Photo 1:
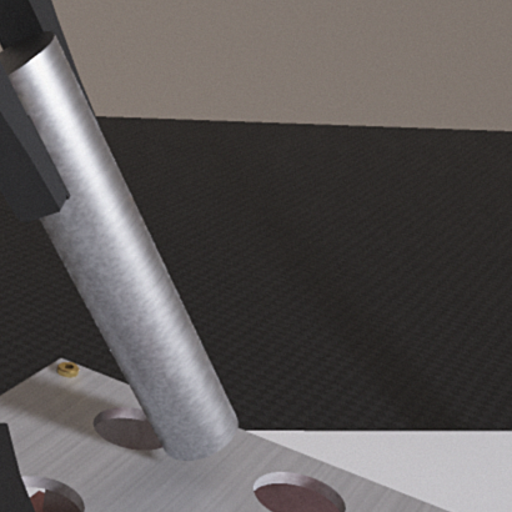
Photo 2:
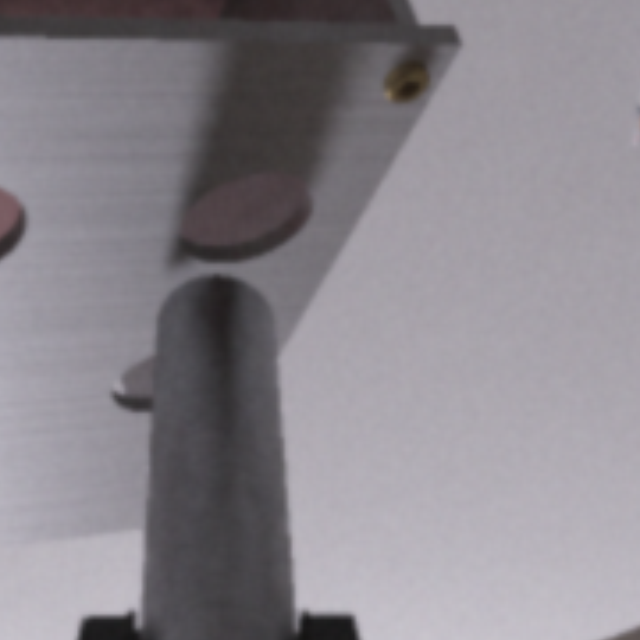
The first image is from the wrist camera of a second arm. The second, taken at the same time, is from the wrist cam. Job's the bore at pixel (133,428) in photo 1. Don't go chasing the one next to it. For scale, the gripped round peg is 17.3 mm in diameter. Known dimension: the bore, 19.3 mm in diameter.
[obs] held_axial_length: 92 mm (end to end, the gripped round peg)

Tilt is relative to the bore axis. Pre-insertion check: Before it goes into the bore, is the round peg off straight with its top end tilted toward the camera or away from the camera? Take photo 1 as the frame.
Its top end is tilted 13.3° toward the camera.
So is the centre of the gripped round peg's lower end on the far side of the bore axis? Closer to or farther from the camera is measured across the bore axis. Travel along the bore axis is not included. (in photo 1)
no
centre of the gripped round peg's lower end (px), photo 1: (199, 433)
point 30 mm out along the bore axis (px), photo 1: (156, 312)
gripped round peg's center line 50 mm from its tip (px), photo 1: (108, 253)
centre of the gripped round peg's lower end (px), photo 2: (215, 329)
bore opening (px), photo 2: (246, 220)
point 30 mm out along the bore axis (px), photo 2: (311, 410)
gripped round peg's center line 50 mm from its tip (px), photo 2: (217, 543)
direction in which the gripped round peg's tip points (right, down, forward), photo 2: [-0.02, -0.67, 0.74]
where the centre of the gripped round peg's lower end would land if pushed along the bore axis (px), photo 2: (204, 292)
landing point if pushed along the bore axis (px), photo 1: (194, 456)
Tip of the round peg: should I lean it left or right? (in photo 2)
Left.
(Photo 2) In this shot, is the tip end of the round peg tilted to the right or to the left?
It's tilted to the right.
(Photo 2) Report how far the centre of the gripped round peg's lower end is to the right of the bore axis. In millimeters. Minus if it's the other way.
-8.9
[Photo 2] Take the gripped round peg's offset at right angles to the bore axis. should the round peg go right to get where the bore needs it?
yes
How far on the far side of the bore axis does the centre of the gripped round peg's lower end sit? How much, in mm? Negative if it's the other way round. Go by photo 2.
13.8
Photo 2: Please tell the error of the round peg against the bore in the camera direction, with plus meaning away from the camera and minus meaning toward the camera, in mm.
+13.8 mm
